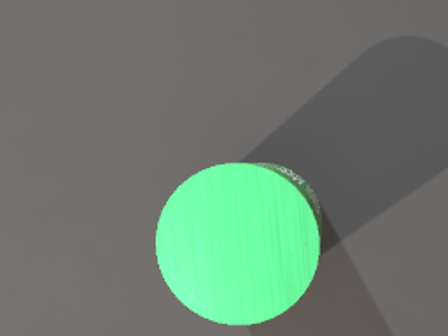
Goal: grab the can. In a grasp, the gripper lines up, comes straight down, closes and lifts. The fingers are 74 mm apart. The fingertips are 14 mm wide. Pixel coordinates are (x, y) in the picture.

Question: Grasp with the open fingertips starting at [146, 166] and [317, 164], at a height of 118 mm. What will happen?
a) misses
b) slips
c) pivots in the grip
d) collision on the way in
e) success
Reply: a
